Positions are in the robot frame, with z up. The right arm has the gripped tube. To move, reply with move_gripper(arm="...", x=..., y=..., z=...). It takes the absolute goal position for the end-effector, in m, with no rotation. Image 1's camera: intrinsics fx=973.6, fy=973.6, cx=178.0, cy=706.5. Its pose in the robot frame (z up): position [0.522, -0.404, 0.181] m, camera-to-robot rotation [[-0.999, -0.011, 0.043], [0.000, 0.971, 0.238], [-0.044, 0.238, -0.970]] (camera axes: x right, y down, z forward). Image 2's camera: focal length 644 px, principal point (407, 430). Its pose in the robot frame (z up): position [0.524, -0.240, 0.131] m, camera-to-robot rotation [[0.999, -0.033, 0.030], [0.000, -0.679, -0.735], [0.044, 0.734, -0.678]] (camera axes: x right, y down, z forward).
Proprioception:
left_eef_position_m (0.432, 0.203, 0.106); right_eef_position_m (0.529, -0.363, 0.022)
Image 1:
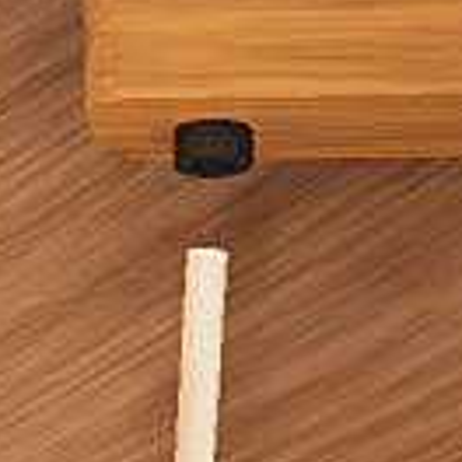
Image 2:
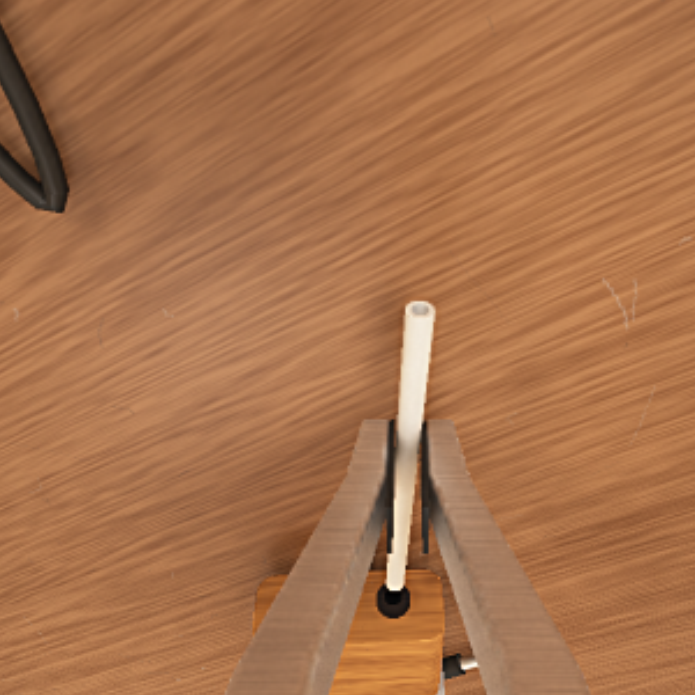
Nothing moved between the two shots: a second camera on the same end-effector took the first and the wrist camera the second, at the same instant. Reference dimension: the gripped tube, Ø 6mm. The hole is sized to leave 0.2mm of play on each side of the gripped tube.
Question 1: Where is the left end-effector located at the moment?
(0.432, 0.203, 0.106)
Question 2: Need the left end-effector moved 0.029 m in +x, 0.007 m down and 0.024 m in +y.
move_gripper(arm="left", x=0.461, y=0.227, z=0.099)
